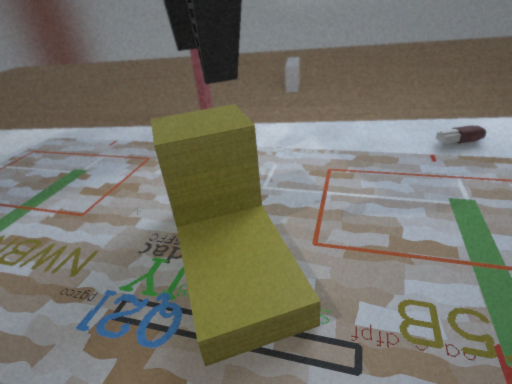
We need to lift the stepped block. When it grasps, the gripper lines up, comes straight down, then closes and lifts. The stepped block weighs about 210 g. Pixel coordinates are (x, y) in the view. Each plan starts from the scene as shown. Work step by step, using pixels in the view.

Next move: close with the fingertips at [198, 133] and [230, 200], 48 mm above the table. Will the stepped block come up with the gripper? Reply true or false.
Way in: clear.
The fingers overlap it by 22 mm from their tips.
Width at the pads: 42 mm
Once gripped, the pads press on it head-on.
Weight: about 210 g
Center of mass: [217, 201], 18 mm horizontally from the middle of where it's gripped
The pads can hold that.
Answer: true

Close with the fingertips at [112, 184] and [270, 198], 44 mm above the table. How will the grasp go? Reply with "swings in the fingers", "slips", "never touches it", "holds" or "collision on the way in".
Way in: clear.
The fingers overlap it by 26 mm from their tips.
They meet a corner or a slope.
That's too steep for friction to hold.
Answer: slips

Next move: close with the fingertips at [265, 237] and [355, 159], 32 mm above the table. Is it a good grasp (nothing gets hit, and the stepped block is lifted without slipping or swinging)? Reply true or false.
Way in: clear.
Between the pads: nothing. They close 15 mm short of it.
Answer: false

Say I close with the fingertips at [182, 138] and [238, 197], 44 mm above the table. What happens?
Way in: clear.
The fingers overlap it by 26 mm from their tips.
Width at the pads: 44 mm
Once gripped, the pads press on it about 10° from head-on.
Weight: about 210 g
Center of mass: [217, 201], 19 mm horizontally from the middle of where it's gripped
The pads can hold that.
Answer: It's held firmly, and lifts cleanly.

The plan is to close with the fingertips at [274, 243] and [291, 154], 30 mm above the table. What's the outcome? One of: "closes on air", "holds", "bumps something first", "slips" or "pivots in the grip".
Way in: clear.
Between the pads: nothing. They close 8 mm to the side of it.
Answer: closes on air

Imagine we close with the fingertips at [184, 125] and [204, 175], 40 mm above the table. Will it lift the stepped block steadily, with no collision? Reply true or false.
Way in: a finger hits the stepped block at [207, 127].
Answer: false
